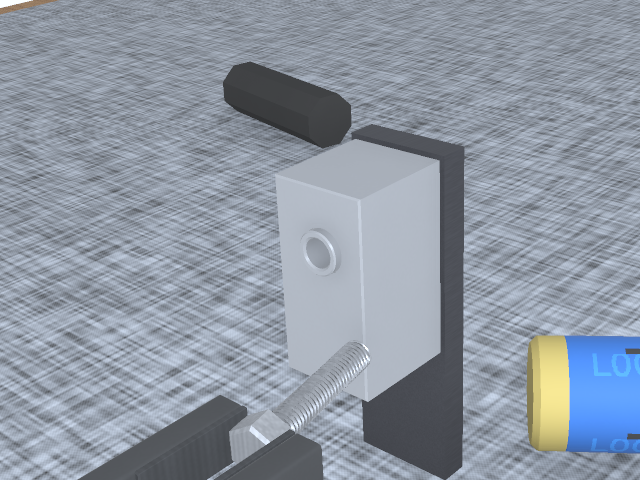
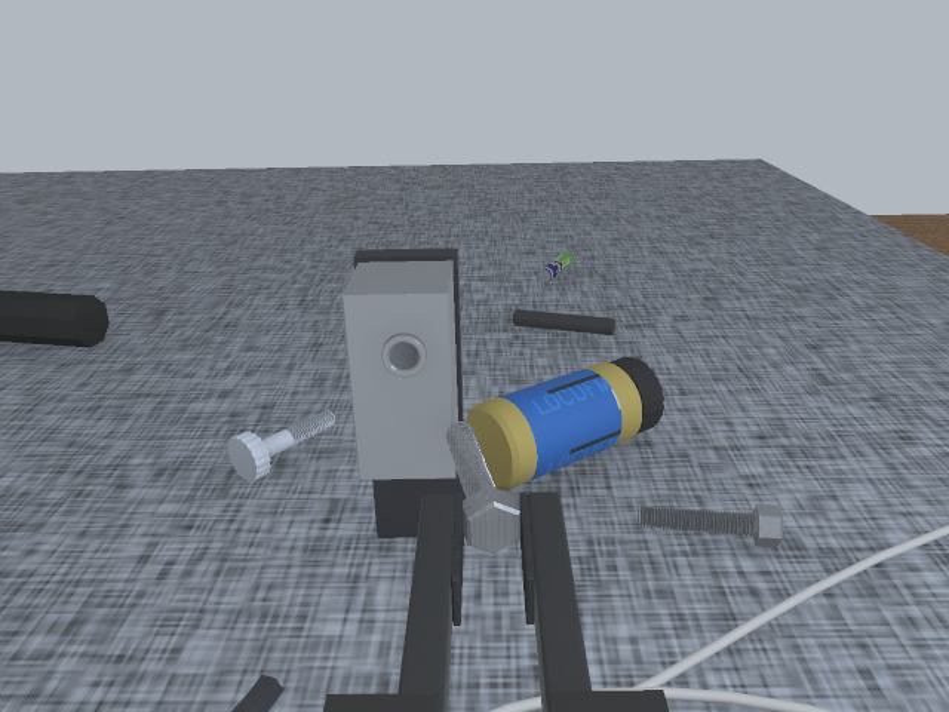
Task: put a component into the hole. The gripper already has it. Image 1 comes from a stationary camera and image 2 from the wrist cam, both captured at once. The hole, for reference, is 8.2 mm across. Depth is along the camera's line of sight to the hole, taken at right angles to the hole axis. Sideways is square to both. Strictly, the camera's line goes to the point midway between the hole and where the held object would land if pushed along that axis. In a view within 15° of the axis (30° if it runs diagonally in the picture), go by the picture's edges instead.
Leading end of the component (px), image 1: (358, 353)
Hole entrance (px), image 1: (316, 254)
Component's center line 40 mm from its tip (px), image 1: (270, 436)
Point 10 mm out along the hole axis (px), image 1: (289, 268)
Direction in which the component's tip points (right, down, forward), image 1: [0.51, -0.38, 0.77]
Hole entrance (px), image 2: (403, 357)
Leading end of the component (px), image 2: (459, 433)
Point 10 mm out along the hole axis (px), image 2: (400, 372)
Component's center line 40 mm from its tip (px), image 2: (488, 511)
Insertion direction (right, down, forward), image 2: [0.00, -0.40, 0.92]
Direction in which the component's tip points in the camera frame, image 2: [-0.19, -0.38, 0.90]
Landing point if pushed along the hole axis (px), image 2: (459, 429)
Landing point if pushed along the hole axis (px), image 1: (363, 350)

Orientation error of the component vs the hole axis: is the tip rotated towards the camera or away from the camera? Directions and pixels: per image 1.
Away

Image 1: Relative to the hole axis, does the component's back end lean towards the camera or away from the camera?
Towards

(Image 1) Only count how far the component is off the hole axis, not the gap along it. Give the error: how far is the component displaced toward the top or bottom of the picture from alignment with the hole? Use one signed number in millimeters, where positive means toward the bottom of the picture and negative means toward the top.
+26.7 mm

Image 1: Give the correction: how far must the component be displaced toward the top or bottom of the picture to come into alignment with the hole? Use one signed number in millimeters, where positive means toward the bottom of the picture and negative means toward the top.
-26.7 mm

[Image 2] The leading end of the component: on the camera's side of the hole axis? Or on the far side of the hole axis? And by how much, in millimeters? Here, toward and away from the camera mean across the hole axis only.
Far side, 19.9 mm
